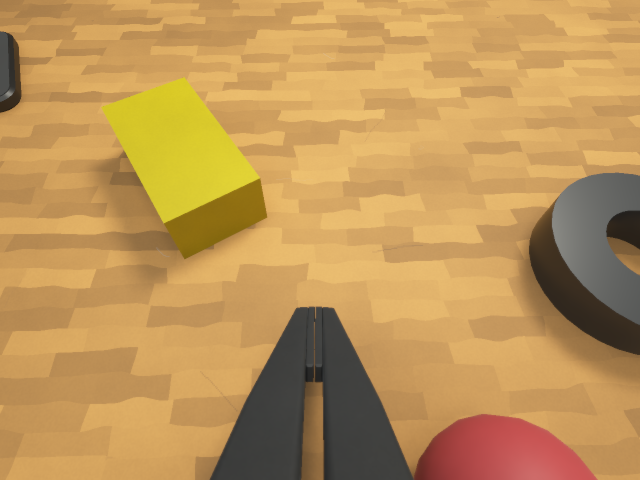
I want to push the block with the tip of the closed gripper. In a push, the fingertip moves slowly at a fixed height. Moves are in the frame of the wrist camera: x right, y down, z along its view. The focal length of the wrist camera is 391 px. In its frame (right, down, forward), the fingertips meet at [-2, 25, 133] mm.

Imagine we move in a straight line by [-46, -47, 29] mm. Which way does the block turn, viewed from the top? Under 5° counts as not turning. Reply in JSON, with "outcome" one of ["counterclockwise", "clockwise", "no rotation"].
{"outcome": "no rotation"}

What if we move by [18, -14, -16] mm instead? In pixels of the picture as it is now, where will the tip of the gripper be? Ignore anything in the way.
[373, 276]

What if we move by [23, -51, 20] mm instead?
[375, 174]

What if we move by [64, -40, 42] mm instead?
[459, 207]
